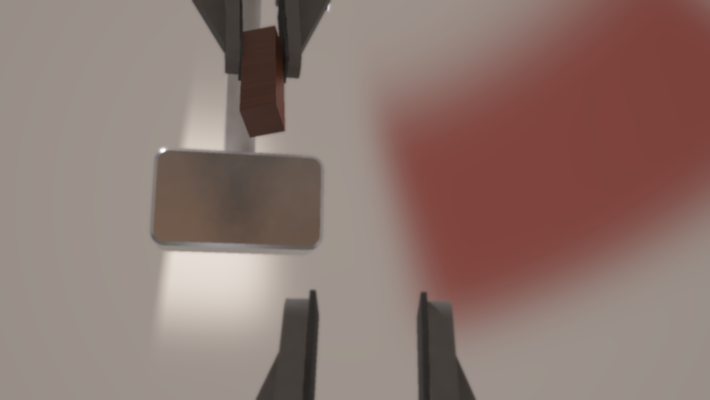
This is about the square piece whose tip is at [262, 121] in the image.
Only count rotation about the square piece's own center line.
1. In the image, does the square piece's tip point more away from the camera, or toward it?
toward

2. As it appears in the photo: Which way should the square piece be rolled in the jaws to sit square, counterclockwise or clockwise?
clockwise

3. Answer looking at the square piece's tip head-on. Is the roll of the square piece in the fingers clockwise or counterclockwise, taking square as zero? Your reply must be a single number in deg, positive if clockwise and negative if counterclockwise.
-20

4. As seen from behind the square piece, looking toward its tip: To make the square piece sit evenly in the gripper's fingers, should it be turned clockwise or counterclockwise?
counterclockwise
